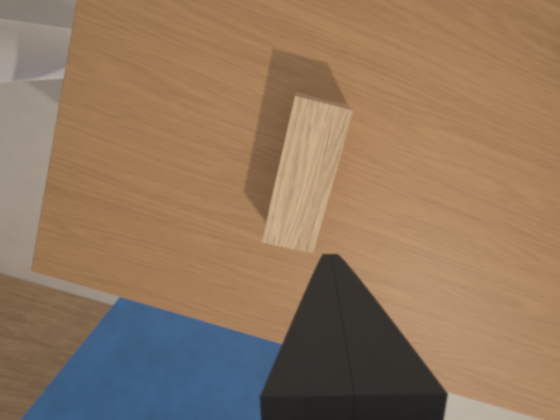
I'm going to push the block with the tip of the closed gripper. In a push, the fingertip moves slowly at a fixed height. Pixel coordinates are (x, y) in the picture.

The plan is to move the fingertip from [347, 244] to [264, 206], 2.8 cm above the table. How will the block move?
It slides, and turns clockwise by about 40° (seen from above).
